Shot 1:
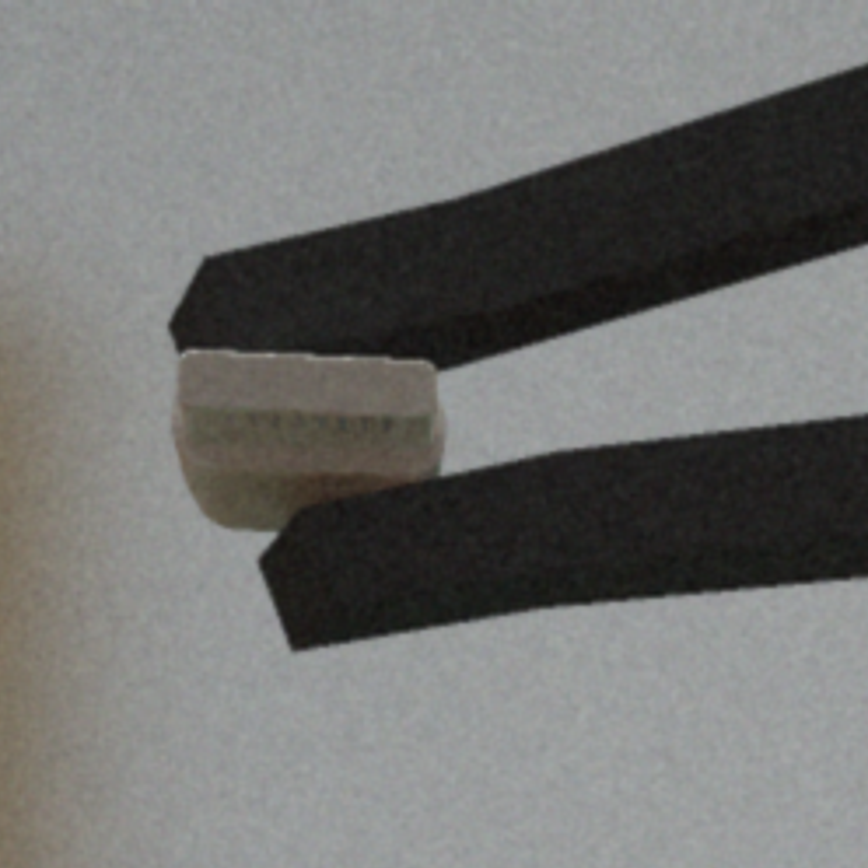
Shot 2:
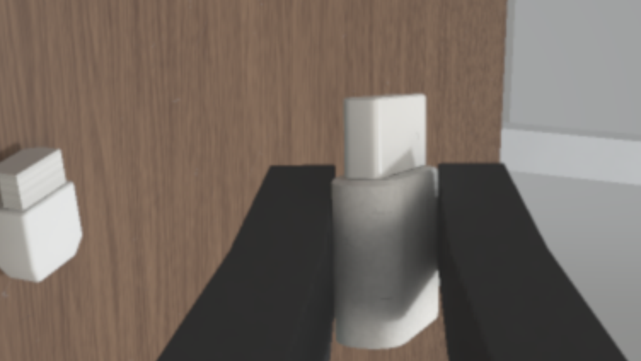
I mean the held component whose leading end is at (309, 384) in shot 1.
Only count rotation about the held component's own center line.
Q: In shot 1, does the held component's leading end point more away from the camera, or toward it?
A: toward

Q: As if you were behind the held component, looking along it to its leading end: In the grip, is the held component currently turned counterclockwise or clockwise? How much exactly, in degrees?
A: 19.2 degrees counterclockwise

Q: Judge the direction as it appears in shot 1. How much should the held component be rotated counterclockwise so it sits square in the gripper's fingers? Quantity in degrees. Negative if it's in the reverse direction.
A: 19.2
